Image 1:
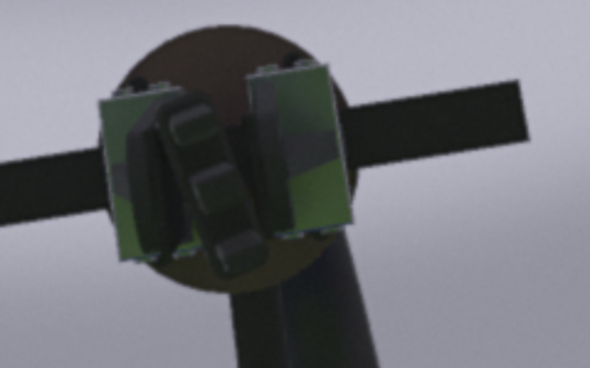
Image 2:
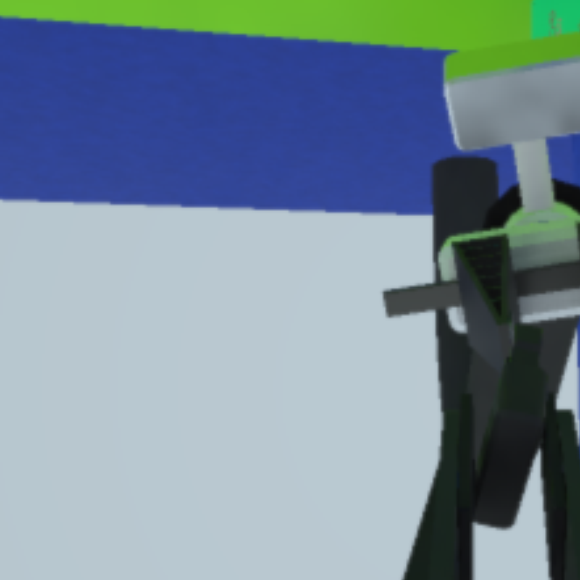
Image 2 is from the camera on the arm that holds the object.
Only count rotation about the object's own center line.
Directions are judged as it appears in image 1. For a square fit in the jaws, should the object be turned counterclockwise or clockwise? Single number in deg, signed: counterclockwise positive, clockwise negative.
-13

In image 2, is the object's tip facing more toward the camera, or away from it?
away

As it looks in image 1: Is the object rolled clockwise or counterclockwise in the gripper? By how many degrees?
counterclockwise, 13 deg

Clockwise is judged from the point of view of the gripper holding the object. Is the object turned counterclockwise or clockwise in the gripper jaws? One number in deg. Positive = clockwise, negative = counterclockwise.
13
